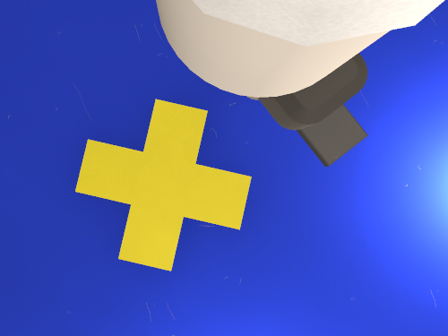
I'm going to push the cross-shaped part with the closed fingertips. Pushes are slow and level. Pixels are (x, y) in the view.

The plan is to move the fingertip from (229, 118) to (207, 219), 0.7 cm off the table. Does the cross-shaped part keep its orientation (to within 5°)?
No.

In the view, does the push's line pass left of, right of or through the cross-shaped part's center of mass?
Right of it

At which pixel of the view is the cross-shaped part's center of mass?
(163, 183)

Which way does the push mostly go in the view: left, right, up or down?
down
